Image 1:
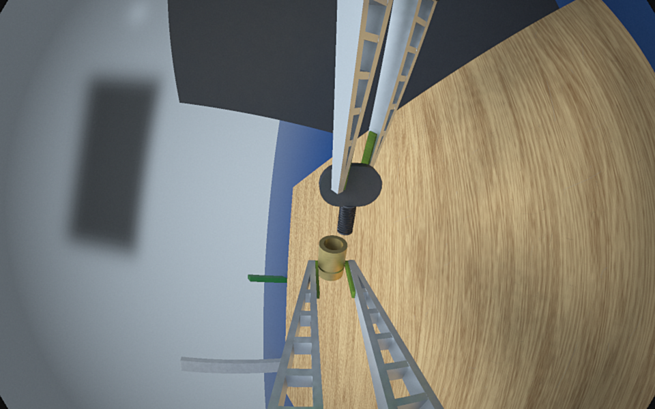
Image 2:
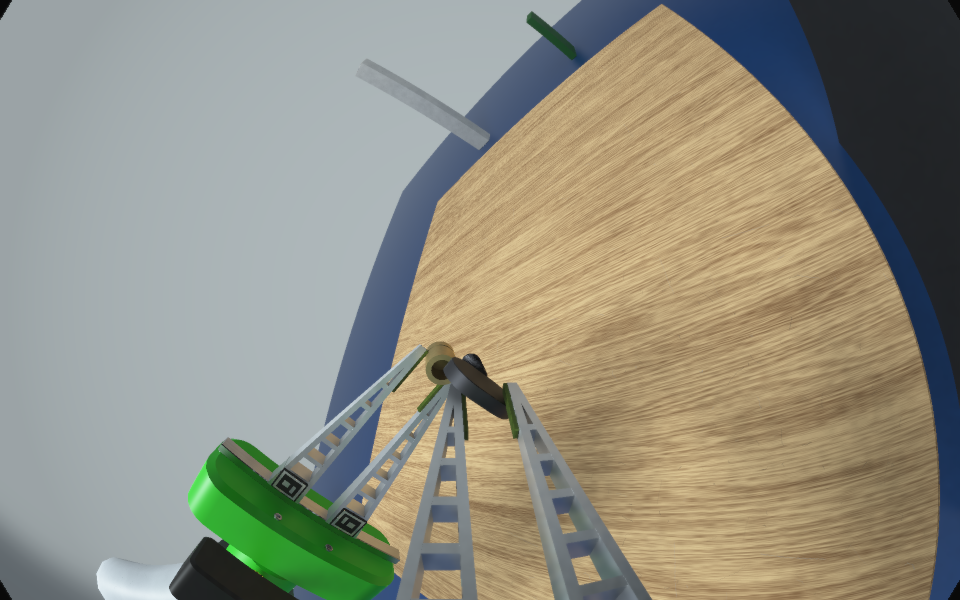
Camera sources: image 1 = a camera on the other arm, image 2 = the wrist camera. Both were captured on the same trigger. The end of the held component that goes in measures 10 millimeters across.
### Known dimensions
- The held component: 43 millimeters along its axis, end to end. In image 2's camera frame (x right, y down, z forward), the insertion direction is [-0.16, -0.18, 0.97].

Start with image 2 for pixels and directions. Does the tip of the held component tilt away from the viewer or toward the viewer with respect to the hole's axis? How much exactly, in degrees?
0°

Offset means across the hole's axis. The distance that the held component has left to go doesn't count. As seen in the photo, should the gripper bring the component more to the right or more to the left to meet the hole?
It should bring it more to the left.

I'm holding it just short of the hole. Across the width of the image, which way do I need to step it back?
To the left.
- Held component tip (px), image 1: (344, 231)
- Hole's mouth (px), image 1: (333, 244)
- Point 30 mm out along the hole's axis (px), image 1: (338, 197)
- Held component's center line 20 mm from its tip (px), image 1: (348, 202)
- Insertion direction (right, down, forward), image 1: [-0.07, 0.87, 0.50]
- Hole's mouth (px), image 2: (442, 370)
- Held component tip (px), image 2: (470, 362)
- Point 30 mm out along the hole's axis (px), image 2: (446, 396)
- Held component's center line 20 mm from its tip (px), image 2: (477, 377)
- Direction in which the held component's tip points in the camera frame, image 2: [-0.16, -0.18, 0.97]
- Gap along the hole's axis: 0.2 mm
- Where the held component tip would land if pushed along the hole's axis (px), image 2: (470, 362)
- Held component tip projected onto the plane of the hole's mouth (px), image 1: (344, 231)
